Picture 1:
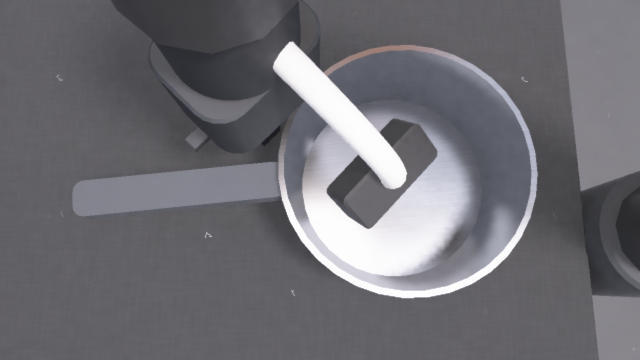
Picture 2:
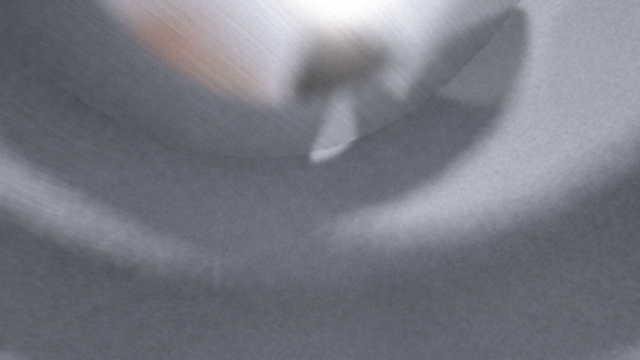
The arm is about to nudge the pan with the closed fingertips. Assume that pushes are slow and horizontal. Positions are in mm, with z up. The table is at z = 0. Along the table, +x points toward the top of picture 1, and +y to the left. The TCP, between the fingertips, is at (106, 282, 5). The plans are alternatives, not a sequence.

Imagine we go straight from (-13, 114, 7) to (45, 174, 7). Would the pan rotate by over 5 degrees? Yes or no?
No

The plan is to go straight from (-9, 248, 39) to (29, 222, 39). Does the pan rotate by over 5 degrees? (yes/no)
no
